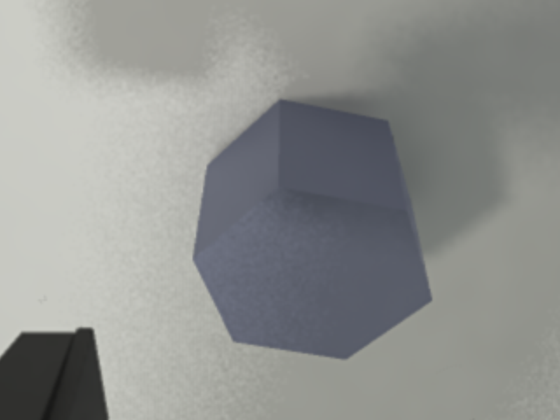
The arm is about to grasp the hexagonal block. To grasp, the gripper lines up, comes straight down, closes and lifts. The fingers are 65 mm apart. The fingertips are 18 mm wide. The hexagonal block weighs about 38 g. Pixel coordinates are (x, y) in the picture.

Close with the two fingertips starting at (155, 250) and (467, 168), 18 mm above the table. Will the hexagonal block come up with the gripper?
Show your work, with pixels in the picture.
Way in: clear.
The fingers overlap it by 12 mm from their tips.
Width at the pads: 40 mm
Once gripped, the pads press on it head-on.
Weight: about 38 g
Center of mass: (312, 228), 8 mm horizontally from the middle of where it's gripped
The pads can hold that.
Answer: Yes.
